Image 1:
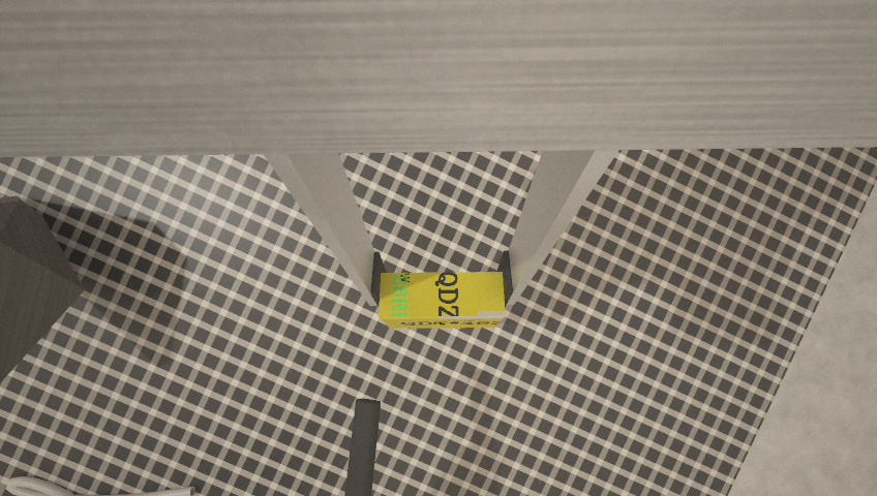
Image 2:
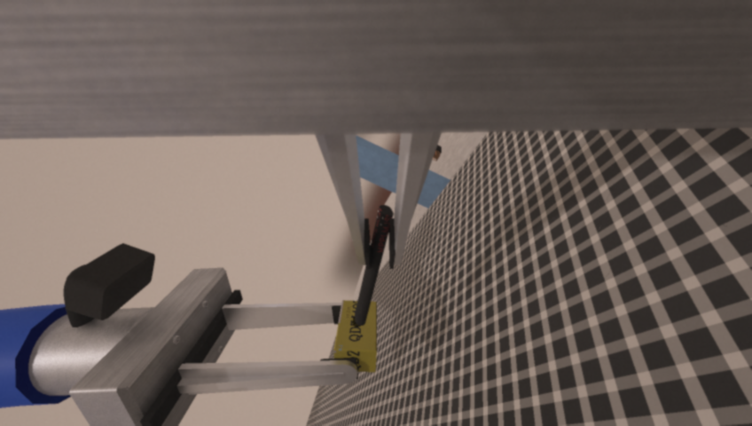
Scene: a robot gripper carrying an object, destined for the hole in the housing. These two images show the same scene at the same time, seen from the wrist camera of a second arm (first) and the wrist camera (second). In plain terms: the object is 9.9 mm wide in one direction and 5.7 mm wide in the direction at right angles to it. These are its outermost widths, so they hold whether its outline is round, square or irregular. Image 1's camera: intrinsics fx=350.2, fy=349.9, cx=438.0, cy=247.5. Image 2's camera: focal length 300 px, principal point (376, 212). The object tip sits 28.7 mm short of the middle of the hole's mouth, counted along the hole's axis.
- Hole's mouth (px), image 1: (445, 323)
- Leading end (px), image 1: (368, 400)
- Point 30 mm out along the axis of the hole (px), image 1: (447, 404)
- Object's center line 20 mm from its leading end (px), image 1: (362, 457)
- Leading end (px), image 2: (359, 319)
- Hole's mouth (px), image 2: (357, 320)
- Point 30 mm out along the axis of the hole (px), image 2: (358, 284)
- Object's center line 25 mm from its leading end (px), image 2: (368, 284)
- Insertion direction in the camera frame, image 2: [-0.05, 0.92, 0.38]
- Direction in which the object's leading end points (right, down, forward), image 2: [-0.20, 0.87, 0.45]
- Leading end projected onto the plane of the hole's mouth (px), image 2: (358, 357)
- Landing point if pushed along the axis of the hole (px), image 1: (372, 325)
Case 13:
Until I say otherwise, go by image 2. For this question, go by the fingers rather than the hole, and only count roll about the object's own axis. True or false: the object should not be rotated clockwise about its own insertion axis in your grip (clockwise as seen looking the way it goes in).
False
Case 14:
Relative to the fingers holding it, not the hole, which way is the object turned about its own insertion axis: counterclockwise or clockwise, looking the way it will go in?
Counterclockwise
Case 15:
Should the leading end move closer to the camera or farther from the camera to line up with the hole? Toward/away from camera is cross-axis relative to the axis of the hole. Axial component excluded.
Farther
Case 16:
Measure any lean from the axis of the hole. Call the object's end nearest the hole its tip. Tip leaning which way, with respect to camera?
Away from the camera.
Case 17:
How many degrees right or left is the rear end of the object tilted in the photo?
8° right.
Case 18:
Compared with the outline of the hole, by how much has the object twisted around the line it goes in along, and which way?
Anticlockwise, 12°.
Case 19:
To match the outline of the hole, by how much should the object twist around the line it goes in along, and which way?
Clockwise, 12°.
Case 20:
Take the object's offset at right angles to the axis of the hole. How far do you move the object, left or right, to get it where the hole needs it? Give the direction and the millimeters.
1 mm left
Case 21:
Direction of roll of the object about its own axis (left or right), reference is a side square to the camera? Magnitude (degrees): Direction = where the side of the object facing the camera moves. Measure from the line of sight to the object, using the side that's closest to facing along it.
19° right
